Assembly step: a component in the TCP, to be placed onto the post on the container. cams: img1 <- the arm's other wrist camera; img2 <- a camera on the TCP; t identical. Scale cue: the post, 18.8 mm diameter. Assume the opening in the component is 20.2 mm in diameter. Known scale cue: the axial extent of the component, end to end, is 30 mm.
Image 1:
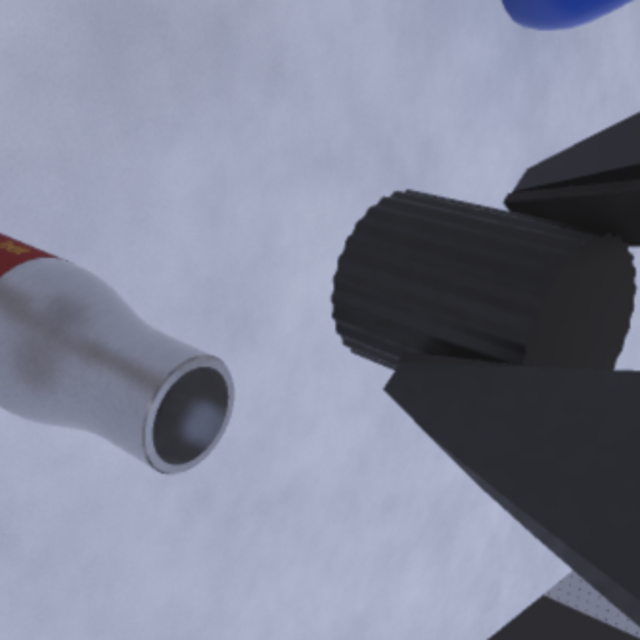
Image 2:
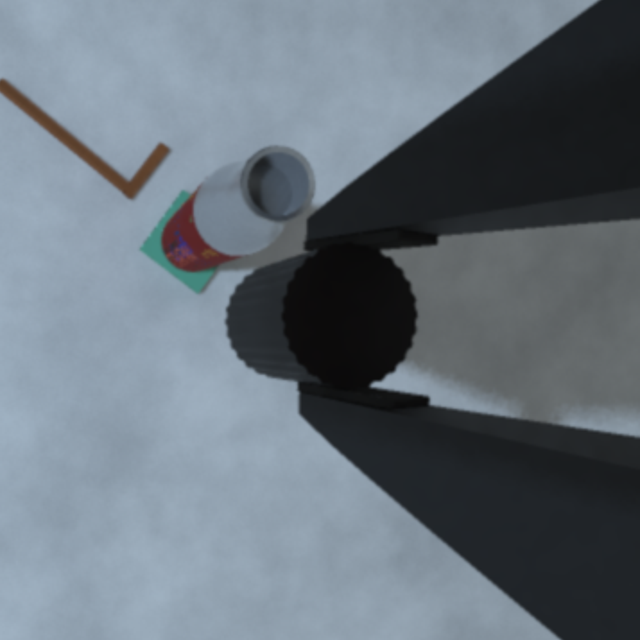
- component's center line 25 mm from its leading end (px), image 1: x=546, y=324

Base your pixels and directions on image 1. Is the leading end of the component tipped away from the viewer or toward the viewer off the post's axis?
away

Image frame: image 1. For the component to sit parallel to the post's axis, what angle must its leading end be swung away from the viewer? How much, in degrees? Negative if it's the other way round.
-6
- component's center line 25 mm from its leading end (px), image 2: x=337, y=316
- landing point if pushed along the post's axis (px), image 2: x=262, y=320
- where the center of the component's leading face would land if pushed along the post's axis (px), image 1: x=320, y=254
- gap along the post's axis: 13.1 mm
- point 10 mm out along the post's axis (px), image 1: x=242, y=442
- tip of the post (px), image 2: x=278, y=184

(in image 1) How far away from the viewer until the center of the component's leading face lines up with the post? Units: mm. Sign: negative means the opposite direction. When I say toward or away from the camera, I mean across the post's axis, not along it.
-14.5
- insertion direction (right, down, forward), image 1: [-0.69, -0.30, 0.66]
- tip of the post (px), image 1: x=191, y=416
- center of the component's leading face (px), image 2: x=280, y=321
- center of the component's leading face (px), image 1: x=391, y=275

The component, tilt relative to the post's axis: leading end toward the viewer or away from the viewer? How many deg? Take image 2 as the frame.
toward, 6°

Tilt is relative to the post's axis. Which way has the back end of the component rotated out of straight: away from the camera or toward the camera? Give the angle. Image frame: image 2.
Away from the camera, 6°
